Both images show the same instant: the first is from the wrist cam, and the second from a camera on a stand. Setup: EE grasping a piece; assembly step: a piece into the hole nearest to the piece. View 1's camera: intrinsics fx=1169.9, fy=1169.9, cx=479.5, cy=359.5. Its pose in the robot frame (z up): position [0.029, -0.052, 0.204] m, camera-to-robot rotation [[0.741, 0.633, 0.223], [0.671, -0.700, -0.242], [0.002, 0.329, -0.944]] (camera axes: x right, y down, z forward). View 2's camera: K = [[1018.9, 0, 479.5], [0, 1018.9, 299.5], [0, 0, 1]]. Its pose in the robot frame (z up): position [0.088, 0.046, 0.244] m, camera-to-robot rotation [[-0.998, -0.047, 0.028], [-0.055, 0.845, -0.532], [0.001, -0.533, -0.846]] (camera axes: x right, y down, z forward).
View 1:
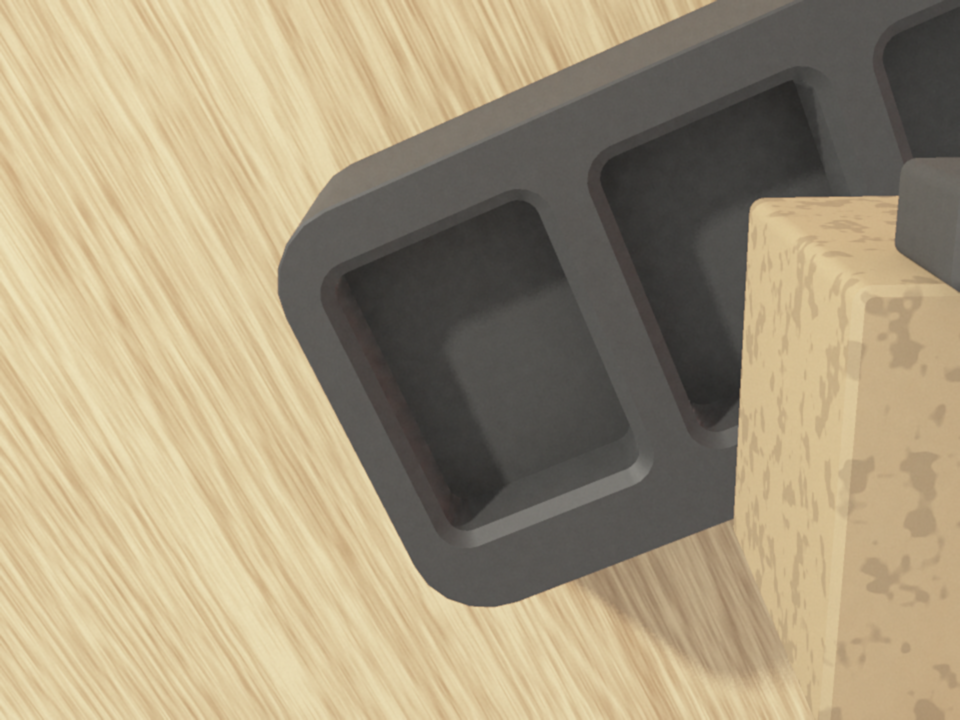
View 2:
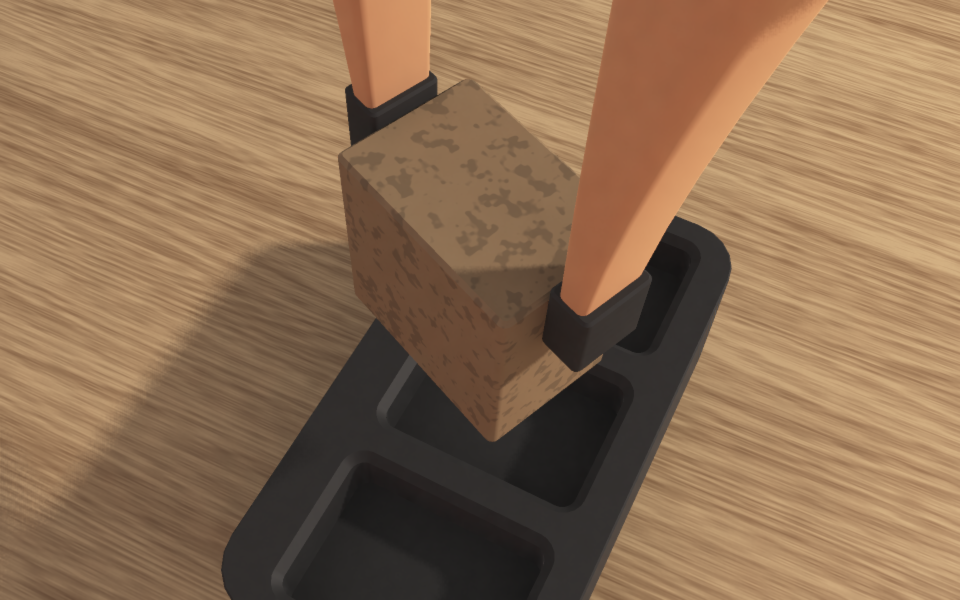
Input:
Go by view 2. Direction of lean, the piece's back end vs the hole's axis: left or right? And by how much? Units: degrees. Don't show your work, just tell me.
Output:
2 deg right
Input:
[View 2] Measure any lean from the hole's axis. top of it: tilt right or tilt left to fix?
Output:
left
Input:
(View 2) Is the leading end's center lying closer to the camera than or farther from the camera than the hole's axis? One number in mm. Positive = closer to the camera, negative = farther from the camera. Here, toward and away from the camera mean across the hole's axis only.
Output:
0
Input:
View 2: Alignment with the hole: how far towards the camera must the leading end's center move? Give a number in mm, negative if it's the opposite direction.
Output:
0
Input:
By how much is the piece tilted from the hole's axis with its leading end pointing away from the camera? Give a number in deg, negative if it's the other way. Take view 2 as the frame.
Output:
0
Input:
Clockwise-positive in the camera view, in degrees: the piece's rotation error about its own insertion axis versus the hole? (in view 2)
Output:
23°
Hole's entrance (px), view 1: (757, 268)
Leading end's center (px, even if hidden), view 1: (861, 372)
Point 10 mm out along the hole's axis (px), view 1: (773, 286)
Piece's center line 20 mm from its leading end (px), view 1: (917, 433)
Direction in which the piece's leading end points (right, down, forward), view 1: [0.02, -0.30, 0.95]
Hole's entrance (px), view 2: (506, 402)
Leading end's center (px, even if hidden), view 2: (476, 325)
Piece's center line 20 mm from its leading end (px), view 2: (480, 269)
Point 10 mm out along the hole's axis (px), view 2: (507, 381)
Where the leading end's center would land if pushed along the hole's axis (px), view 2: (476, 402)
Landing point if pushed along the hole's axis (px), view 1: (790, 295)
